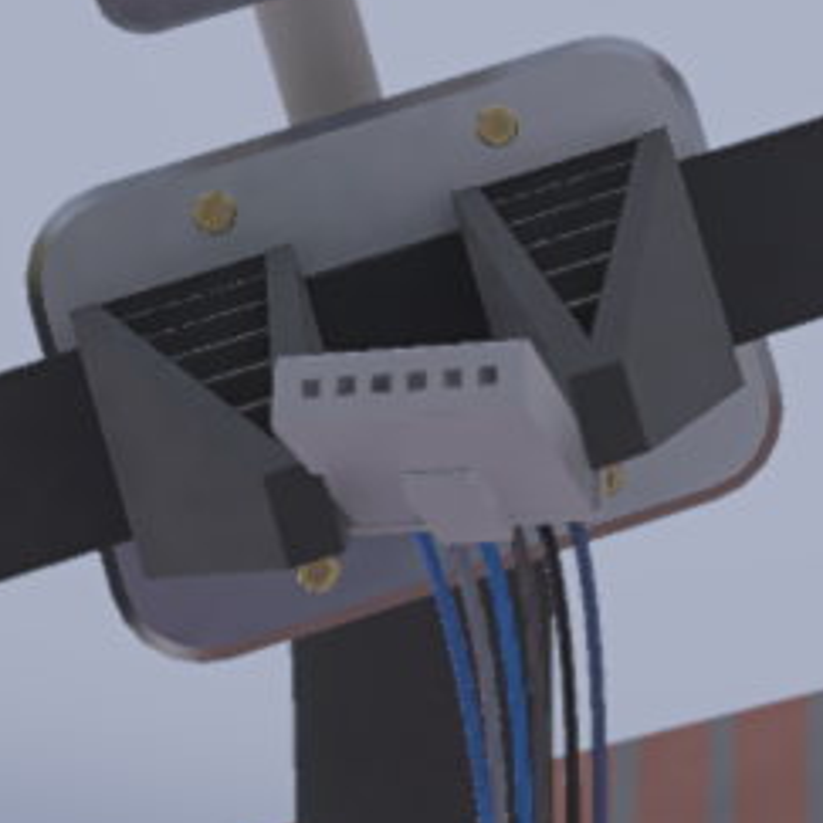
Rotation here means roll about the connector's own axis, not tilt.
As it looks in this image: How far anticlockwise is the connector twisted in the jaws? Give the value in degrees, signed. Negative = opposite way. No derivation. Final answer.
-18
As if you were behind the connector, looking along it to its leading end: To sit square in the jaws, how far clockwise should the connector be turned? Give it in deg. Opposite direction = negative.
18
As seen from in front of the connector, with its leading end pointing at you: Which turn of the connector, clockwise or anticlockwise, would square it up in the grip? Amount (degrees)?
18° anticlockwise
